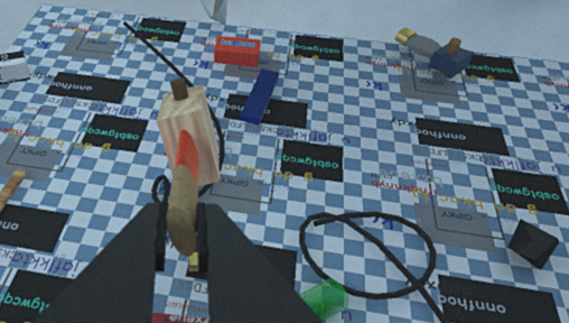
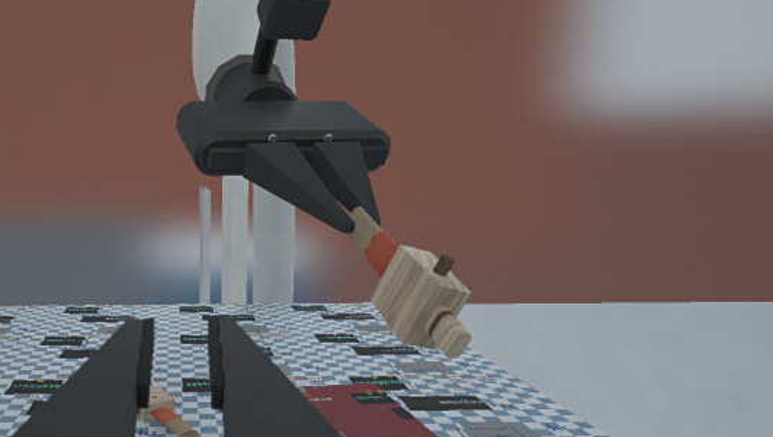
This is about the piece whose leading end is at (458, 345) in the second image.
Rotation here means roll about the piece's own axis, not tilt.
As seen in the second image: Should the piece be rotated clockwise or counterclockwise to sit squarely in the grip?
counterclockwise
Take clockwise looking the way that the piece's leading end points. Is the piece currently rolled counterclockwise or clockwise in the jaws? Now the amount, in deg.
15 degrees counterclockwise
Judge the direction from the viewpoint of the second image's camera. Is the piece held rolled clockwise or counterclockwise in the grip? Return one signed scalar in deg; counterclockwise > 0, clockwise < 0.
-15
